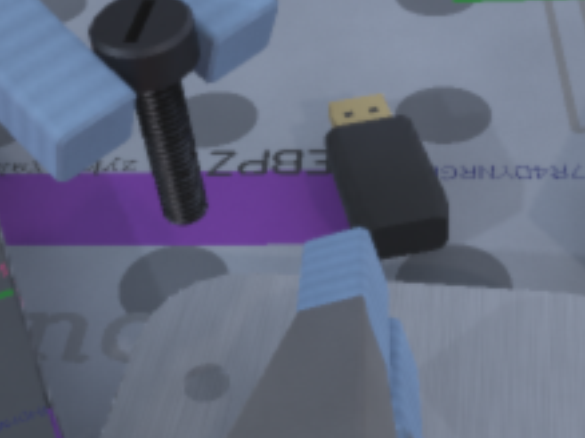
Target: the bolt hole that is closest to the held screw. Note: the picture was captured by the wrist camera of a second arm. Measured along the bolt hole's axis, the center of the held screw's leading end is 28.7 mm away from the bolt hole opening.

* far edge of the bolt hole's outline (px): (202, 364)
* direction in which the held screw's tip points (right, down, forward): [0.08, 0.66, 0.74]
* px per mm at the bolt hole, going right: 7.0
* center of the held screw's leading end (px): (185, 209)
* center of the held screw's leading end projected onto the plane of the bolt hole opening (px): (215, 354)

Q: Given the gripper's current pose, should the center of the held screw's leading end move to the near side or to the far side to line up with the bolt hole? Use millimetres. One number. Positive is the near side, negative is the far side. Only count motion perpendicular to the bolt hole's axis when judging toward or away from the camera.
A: 4.9

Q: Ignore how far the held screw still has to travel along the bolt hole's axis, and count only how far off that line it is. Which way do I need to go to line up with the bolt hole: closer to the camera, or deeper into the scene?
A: Closer to the camera.
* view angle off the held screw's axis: 44°

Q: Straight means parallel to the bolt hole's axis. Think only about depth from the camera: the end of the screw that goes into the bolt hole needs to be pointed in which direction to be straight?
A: Toward the camera

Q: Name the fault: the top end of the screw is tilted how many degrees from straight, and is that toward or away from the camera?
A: 5 degrees toward the camera
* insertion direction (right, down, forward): [0.08, 0.73, 0.68]

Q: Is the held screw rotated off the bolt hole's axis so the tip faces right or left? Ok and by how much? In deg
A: 1° right
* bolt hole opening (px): (206, 382)

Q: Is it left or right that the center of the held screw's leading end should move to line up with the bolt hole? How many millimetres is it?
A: 2.1 mm left

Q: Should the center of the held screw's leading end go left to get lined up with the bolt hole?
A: yes
